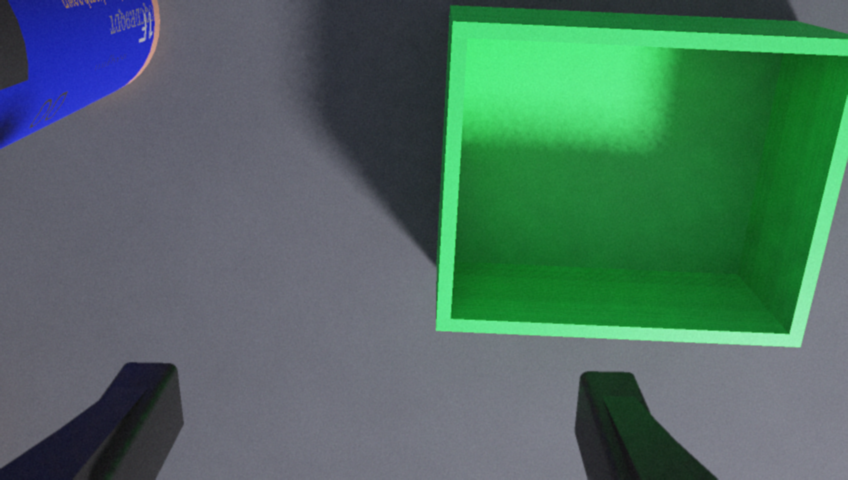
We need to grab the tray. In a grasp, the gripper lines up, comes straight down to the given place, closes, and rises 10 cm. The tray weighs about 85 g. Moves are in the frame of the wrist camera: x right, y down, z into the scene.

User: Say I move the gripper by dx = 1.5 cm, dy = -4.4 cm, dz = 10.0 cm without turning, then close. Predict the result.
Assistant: It's held firmly, and lifts cleanly.

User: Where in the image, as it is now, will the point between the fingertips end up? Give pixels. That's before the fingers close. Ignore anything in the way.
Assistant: (443, 201)

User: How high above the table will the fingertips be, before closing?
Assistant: 1.0 cm

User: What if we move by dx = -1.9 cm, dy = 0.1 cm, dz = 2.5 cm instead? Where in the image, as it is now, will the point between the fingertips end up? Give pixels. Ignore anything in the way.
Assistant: (302, 383)

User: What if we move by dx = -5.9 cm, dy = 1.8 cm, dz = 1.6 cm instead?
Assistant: (116, 467)
